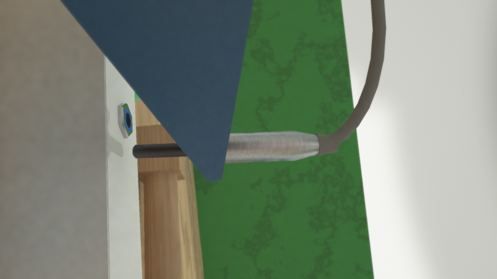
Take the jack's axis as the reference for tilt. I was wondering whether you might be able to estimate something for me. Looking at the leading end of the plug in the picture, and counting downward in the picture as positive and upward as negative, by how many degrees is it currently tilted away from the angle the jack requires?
-3.9°
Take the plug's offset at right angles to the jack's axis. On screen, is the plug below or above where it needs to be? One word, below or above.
below
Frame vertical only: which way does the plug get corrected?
Toward the top
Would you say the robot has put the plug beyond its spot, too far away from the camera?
No
